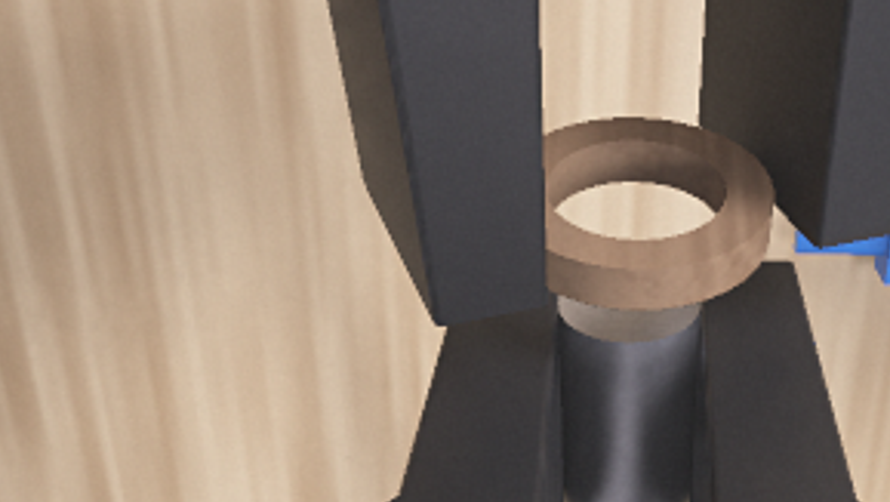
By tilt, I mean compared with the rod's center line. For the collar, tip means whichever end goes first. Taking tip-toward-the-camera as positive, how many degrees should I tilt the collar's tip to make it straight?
5 degrees
